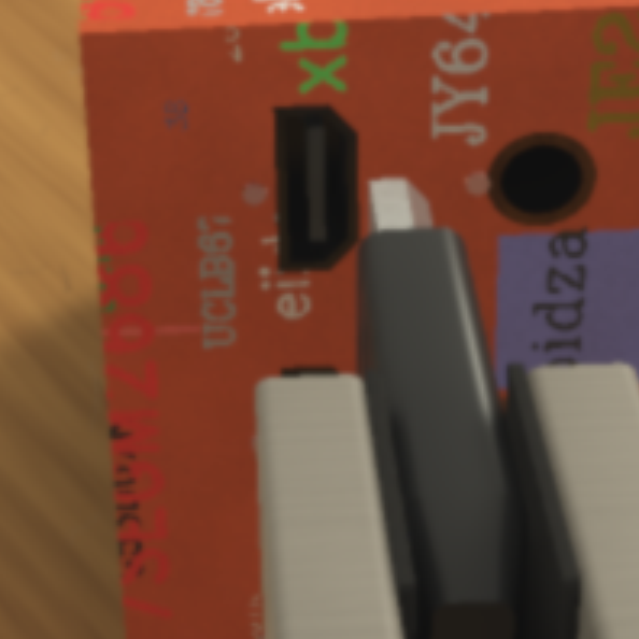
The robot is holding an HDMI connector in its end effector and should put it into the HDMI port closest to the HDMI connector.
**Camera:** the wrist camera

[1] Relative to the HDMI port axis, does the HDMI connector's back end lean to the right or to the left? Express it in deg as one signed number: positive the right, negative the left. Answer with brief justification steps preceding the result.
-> Tip at (398, 253)
30 mm back along its center line: (441, 493)
If it were straight, that would be at (443, 492)
The difference has a component of 2.1 px to the left
At about 15.02 px/mm, that's 2.1 / 15.02 = 0.1 mm
Its back end leans asin(0.1 / 30) = 0° that way
Final answer: 0
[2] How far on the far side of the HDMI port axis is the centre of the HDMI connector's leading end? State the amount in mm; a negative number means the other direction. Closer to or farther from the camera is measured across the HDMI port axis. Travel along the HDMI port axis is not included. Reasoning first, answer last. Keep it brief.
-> Tip at (398, 253), HDMI port at (317, 189)
Gap along the axis ≈ 14.3 mm
Pushed straight in, it lands at (381, 163)
Its miss has a component of 16.0 px nearer to the camera
Scale that way ≈ 10.06 px/mm
Offset = 16.0 / 10.06 = 1.6 mm
Final answer: -1.6
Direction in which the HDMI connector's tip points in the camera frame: [0.03, -0.50, 0.87]
